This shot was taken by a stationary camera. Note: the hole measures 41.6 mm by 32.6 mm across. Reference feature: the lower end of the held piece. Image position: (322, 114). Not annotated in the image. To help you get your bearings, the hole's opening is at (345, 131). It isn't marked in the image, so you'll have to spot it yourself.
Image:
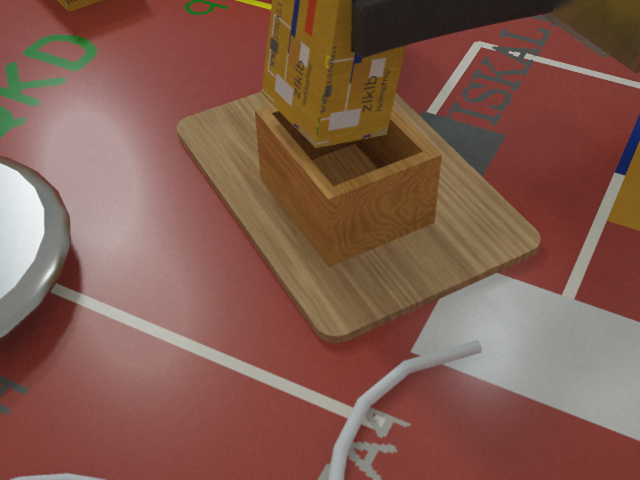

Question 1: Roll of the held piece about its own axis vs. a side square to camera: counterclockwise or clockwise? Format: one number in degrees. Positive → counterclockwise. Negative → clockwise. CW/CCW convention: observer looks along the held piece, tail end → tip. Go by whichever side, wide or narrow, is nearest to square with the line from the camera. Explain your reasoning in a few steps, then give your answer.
Across its tip, its midline runs from (287, 120) to (356, 108)
Square to the camera, that would run from (282, 107) to (363, 120)
So it's rolled about 35° counterclockwise
Answer: 35
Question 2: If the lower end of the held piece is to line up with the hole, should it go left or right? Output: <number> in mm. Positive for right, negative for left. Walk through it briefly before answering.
Tip at (322, 114), hole at (345, 131)
Gap along the axis ≈ 5.2 mm
Pushed straight in, it lands at (323, 126)
Its miss has a component of 22.4 px left
Scale that way ≈ 3.07 px/mm
Offset = 22.4 / 3.07 = 7.3 mm
Answer: 7.3
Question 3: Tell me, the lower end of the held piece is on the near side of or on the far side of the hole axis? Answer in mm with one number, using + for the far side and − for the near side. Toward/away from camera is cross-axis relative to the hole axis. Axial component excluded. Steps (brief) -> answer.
Tip at (322, 114), hole at (345, 131)
Gap along the axis ≈ 5.2 mm
Pushed straight in, it lands at (323, 126)
Its miss has a component of 5.2 px to the far side
Scale that way ≈ 1.94 px/mm
Offset = 5.2 / 1.94 = 2.7 mm
Answer: 2.7
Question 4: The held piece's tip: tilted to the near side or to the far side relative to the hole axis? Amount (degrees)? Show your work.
If it were straight, the held piece would be seen about 52° from end-on
It's seen about 62° from end-on
Its tail end leans 62 - 52 = 10° to the far side, so its tip points to the near side
Answer: Near side, 10°
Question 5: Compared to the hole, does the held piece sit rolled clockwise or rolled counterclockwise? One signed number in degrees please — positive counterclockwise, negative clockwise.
1
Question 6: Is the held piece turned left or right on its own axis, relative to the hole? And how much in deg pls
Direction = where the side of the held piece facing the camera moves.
Right, 1°
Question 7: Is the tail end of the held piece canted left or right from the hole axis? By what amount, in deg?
Right, 9°
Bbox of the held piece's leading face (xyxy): [261, 83, 386, 148]
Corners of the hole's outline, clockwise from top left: (271, 113), (356, 83), (423, 151), (333, 186)
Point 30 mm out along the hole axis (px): (346, 53)
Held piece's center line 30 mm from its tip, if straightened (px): (321, 34)
